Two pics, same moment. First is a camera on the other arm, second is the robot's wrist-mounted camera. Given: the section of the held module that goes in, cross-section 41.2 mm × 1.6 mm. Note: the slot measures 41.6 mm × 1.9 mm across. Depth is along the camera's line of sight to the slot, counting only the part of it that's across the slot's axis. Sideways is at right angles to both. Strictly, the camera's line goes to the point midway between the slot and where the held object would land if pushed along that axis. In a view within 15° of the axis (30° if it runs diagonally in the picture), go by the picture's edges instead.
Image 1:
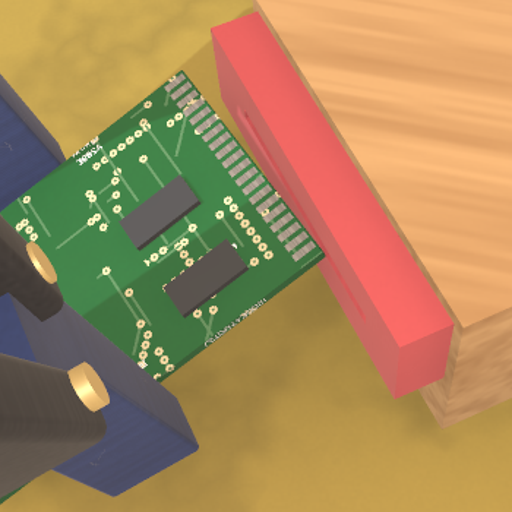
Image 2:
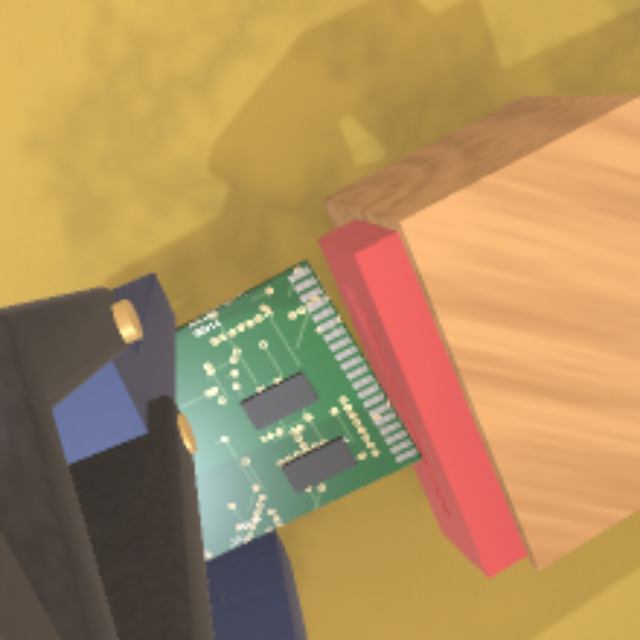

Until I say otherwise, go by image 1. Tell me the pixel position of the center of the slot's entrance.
[301, 211]
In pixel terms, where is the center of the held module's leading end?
[251, 158]
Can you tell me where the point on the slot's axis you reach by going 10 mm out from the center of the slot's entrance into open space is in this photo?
[239, 236]
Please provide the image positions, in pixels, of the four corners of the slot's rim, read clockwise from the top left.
[244, 108], [365, 317], [365, 324], [245, 117]
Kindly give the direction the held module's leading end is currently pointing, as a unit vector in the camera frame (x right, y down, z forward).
[0.80, -0.60, -0.06]
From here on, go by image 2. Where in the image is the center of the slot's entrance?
[405, 413]
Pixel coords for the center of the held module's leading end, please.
[366, 361]
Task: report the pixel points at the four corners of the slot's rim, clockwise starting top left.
[358, 306], [363, 309], [450, 515], [444, 510]
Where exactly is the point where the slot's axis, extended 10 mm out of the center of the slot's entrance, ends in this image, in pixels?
[355, 441]
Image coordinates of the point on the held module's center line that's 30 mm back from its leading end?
[210, 439]
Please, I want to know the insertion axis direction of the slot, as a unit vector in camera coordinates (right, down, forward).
[0.89, -0.44, 0.14]
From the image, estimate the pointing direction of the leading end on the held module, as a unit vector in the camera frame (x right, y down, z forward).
[0.86, -0.48, -0.17]
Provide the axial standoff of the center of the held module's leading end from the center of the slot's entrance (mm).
2.8 mm
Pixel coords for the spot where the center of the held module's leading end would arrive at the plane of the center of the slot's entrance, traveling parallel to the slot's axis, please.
[380, 353]
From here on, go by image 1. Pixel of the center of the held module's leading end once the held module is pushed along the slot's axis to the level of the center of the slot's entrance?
[268, 151]
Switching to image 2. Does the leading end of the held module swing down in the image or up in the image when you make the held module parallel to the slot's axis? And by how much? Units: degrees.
Up, 3°
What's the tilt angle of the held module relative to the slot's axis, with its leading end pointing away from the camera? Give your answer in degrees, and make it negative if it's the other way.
-18
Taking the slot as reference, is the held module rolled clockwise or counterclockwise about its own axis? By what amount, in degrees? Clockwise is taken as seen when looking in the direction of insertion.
Clockwise, 1°
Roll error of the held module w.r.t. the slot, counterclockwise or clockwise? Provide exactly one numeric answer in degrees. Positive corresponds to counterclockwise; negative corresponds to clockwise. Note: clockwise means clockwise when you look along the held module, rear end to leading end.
-1
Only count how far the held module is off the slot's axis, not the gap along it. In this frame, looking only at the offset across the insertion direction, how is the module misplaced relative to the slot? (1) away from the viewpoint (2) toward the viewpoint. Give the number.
2
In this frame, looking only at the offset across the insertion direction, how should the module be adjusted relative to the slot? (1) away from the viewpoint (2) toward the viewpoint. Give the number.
1
